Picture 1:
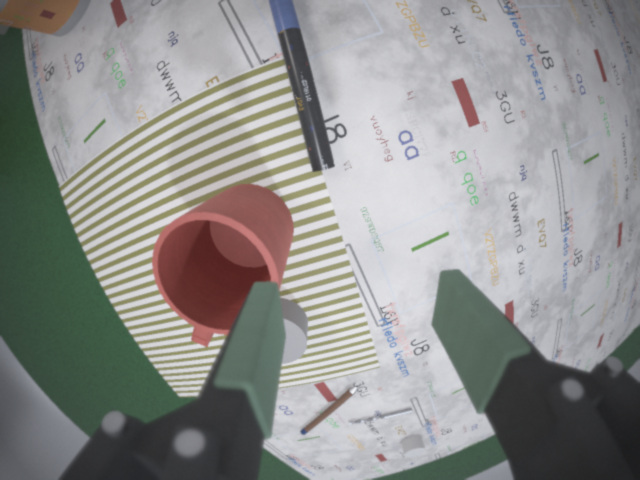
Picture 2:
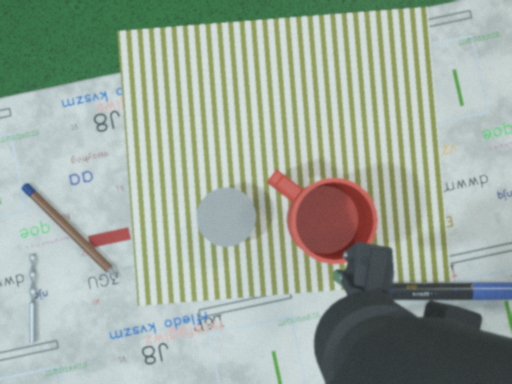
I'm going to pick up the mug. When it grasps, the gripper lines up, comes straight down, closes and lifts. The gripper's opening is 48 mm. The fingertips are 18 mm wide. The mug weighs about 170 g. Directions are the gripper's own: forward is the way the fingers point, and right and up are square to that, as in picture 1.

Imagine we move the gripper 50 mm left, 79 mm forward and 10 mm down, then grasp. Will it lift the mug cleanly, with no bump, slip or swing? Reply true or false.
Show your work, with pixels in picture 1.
Open fingertips: (220, 250) and (298, 246)
Their height above the table: 46 mm
Way in: clear.
The fingers overlap it by 37 mm from their tips.
Width at the pads: 5 mm
Once gripped, the pads press on it about 5° from head-on.
Weight: about 170 g
Center of mass: (233, 254), 36 mm horizontally from the middle of where it's gripped
The pads can hold that.
Answer: true
